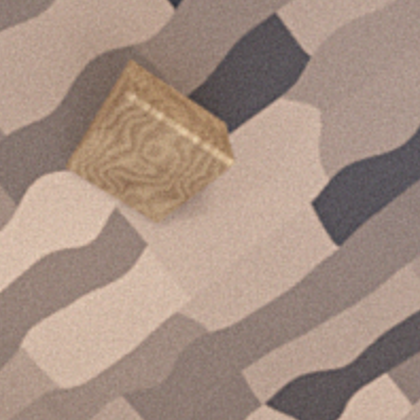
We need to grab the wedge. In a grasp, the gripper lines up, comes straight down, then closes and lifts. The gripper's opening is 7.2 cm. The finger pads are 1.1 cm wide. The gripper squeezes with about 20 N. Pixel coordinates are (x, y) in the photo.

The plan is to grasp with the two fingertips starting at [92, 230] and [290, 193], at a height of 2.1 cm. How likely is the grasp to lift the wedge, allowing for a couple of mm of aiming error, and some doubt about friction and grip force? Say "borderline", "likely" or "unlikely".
unlikely
